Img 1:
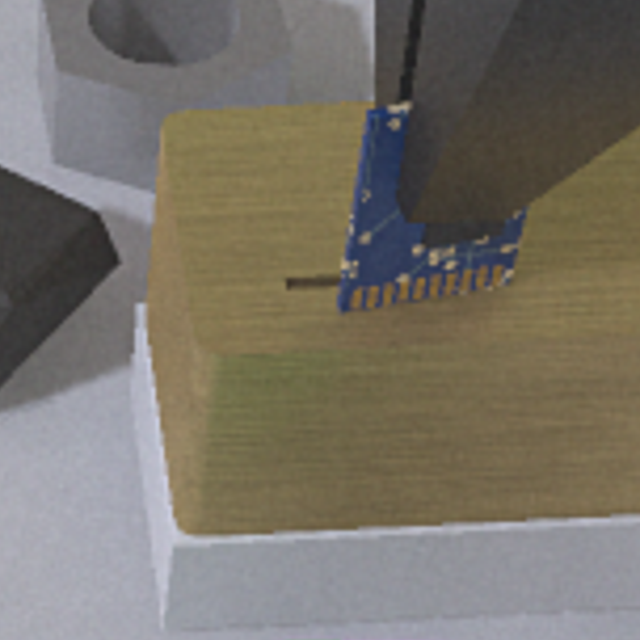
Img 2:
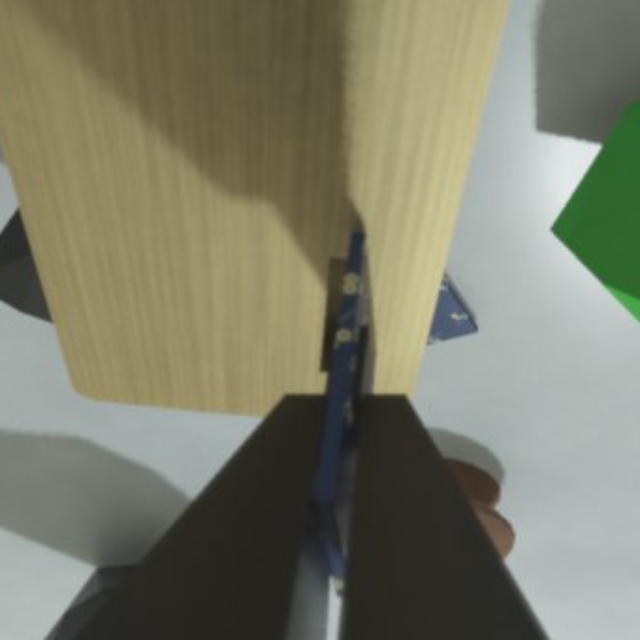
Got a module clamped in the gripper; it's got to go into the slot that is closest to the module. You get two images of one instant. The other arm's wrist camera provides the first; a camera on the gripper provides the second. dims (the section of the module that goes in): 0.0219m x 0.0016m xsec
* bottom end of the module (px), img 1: (422, 295)
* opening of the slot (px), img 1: (374, 279)
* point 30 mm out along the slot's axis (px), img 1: (411, 95)
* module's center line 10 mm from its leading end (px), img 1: (434, 236)
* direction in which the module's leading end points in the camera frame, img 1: [0.06, 0.61, 0.79]
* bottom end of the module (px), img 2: (365, 296)
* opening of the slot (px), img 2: (332, 320)
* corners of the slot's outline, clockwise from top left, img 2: (329, 256), (347, 259), (334, 373), (319, 372)
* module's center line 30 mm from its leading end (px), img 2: (336, 541)
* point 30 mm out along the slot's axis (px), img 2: (305, 558)
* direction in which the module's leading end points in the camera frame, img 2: [0.05, -0.82, 0.58]
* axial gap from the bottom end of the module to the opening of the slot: 0.0003 m
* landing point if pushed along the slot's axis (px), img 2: (365, 294)
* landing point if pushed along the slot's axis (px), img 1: (422, 297)

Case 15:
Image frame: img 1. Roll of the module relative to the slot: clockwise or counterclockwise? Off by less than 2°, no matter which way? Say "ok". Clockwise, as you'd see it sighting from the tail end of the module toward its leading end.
counterclockwise

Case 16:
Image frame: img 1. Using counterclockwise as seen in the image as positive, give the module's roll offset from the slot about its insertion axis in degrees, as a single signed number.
9

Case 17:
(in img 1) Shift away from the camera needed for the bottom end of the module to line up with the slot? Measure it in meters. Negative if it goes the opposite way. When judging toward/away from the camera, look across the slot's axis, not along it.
+0.0016
